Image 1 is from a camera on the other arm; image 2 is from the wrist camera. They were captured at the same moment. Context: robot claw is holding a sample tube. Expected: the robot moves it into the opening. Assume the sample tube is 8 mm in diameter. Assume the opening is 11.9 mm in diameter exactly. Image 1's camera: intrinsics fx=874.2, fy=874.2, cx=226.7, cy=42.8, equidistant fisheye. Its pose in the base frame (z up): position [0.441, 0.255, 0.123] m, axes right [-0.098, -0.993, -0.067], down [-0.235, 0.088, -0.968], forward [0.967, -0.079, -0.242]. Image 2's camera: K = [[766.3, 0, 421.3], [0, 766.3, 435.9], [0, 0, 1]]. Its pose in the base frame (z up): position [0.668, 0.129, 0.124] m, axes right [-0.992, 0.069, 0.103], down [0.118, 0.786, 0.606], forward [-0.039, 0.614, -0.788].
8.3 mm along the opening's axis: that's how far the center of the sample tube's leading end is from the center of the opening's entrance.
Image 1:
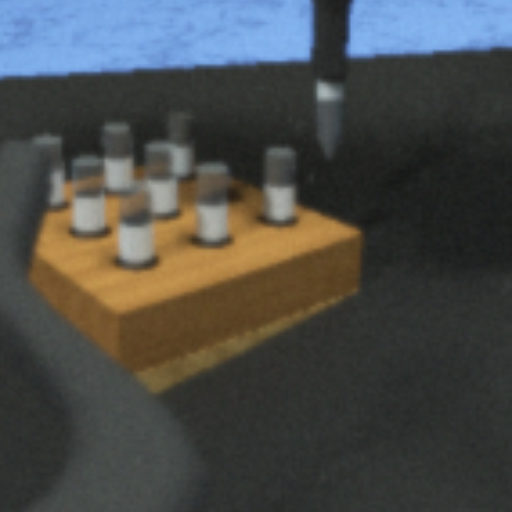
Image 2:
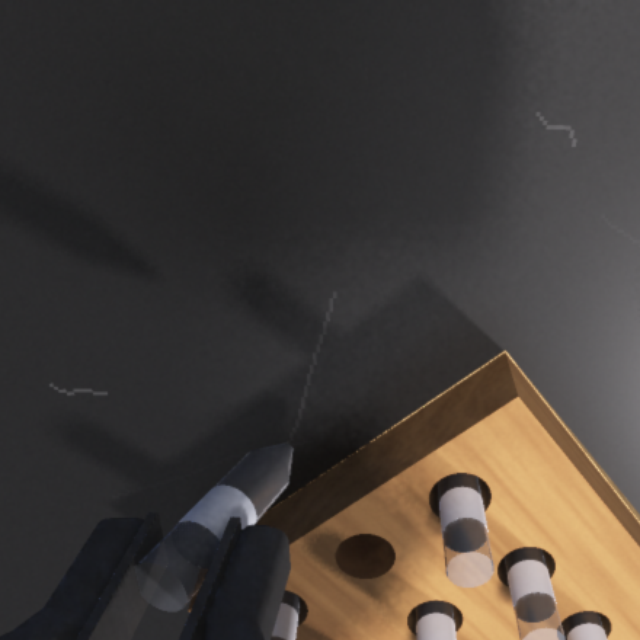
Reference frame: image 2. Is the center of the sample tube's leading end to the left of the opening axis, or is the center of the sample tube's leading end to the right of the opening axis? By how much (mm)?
left, 16 mm
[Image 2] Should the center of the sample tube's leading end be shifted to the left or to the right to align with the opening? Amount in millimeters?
right, 16 mm
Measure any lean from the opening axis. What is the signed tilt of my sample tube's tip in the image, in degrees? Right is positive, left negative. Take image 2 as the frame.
21°
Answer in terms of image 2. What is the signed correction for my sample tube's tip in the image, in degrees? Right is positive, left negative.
-21°
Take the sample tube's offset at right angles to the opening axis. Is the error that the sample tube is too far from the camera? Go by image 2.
No
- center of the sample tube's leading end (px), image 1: (329, 158)
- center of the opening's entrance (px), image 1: (226, 196)
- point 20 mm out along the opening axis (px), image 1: (227, 131)
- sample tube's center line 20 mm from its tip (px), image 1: (330, 93)
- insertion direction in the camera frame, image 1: [-0.01, 0.98, 0.18]
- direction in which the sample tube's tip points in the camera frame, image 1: [-0.04, 0.98, -0.18]
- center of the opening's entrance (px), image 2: (365, 556)
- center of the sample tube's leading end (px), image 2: (287, 448)
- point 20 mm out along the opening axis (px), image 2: (363, 634)
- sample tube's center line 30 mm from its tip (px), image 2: (183, 560)
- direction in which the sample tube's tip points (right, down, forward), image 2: [0.32, -0.49, 0.81]
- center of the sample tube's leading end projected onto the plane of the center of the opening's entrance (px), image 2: (292, 421)
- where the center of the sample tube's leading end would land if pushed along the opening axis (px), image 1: (328, 183)
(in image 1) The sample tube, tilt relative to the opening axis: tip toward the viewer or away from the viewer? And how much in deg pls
toward, 21°
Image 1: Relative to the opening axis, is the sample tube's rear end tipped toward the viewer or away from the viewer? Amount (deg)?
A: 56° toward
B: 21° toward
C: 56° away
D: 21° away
D
